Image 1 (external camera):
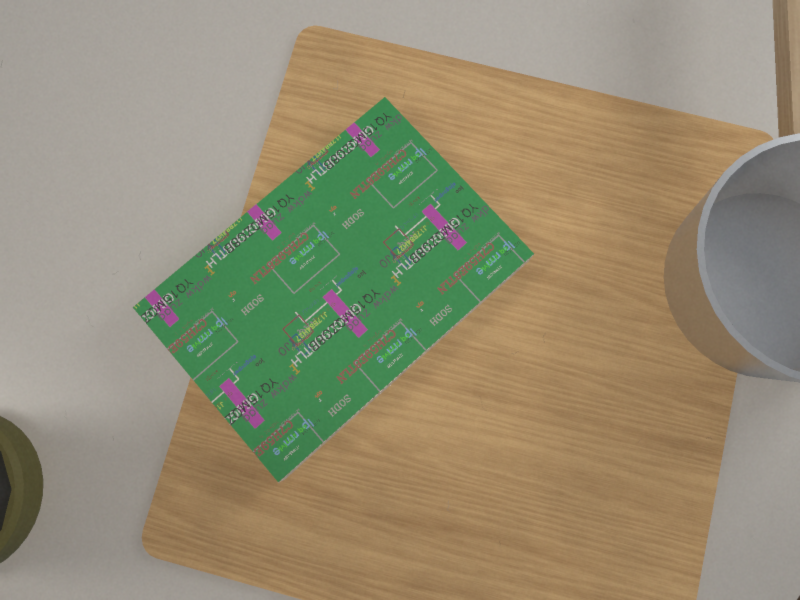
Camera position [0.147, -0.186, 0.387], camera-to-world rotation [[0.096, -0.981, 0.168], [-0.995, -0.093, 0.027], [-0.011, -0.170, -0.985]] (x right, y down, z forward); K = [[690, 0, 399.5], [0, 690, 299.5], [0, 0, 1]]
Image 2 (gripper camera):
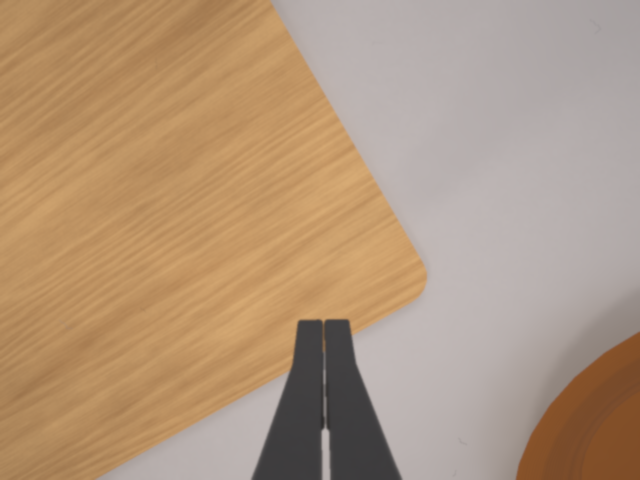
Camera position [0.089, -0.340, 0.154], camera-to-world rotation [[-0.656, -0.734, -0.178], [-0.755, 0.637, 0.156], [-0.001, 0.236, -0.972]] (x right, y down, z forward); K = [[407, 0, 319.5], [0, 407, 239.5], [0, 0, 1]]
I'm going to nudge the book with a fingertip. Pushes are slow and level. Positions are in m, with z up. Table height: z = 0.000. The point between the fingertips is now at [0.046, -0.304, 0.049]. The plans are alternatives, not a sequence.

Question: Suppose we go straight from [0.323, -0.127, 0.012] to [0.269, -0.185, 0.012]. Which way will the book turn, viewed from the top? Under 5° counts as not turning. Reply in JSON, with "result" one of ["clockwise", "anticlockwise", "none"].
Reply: {"result": "clockwise"}

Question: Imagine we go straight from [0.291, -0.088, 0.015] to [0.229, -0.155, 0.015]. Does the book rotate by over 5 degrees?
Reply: Yes.

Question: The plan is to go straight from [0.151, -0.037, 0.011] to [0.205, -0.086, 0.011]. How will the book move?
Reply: It slides, and turns clockwise by about 10° (seen from above).

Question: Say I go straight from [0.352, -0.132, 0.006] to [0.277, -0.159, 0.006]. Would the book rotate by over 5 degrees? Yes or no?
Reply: Yes

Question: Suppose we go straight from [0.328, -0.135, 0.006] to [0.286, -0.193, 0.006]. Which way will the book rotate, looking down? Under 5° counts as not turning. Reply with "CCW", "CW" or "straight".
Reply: CW

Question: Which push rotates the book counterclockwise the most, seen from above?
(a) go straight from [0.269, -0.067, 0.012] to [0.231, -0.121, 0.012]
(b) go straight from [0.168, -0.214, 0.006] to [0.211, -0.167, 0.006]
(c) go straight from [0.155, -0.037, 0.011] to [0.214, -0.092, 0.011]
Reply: (b)
